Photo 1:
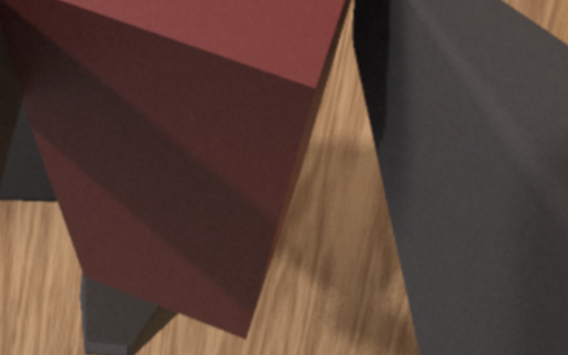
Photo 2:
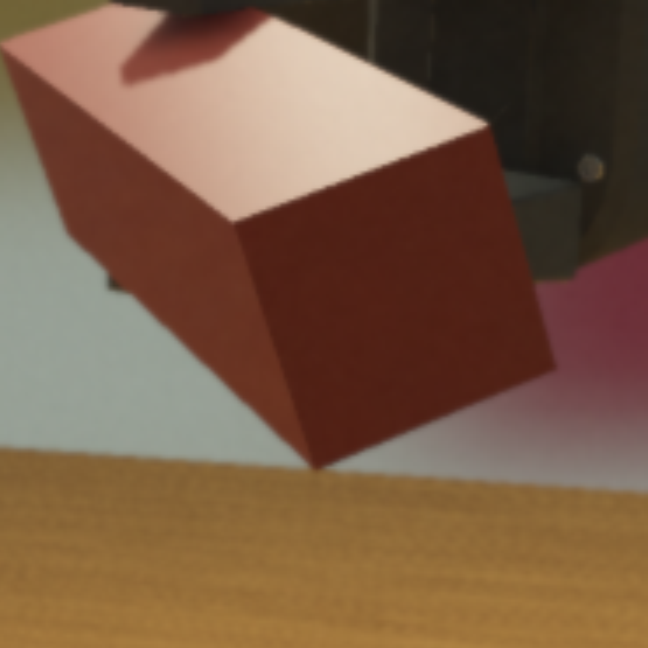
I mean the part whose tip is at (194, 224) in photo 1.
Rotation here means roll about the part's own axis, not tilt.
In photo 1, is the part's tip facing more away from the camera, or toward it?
Away
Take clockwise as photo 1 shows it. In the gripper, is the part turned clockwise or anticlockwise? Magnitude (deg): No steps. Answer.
19° clockwise
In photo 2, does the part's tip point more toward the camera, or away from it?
Toward
